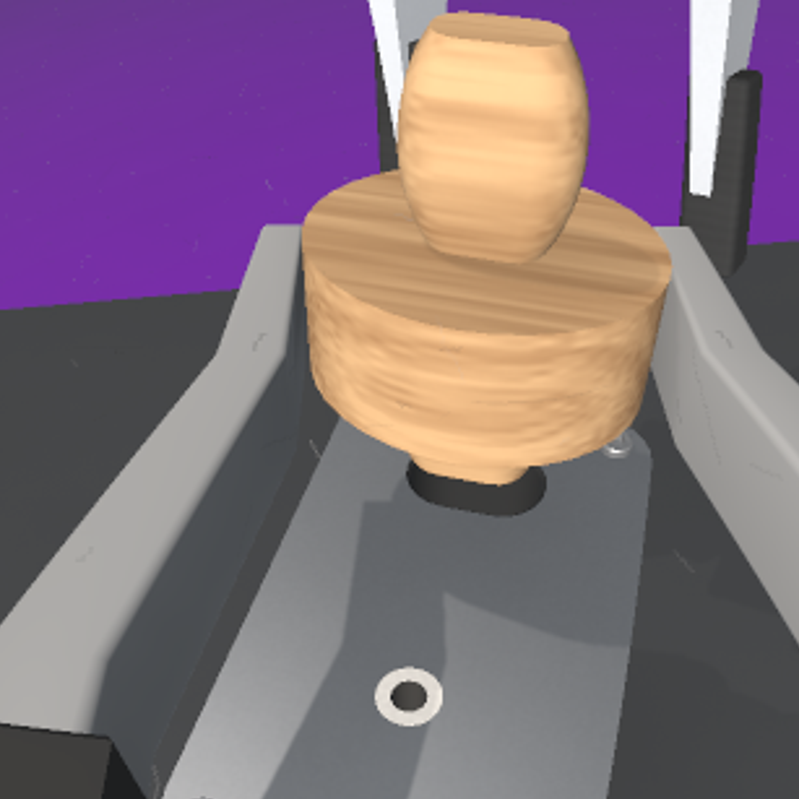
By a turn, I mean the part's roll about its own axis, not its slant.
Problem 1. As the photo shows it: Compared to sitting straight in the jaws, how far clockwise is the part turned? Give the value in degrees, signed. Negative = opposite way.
15
